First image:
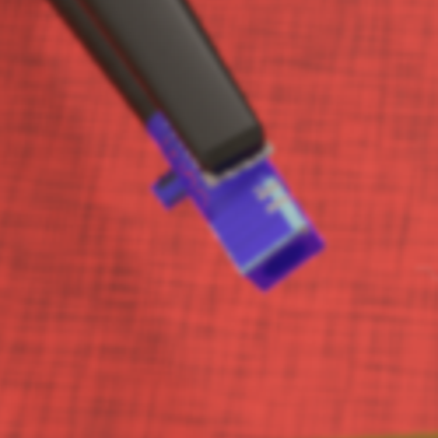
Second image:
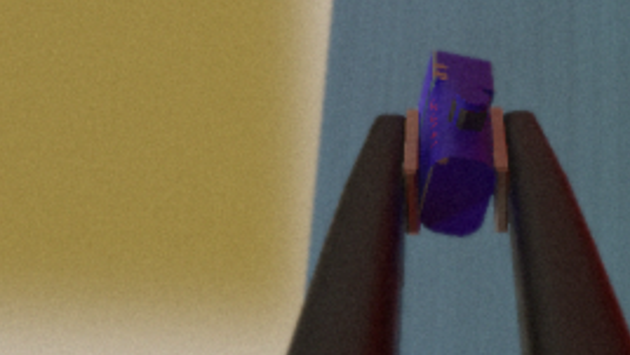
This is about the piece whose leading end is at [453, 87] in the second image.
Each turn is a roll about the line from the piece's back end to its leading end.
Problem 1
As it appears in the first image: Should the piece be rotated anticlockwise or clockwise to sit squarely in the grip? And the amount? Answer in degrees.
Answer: clockwise, 14.6 degrees
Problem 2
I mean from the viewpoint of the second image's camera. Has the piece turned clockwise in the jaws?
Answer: yes
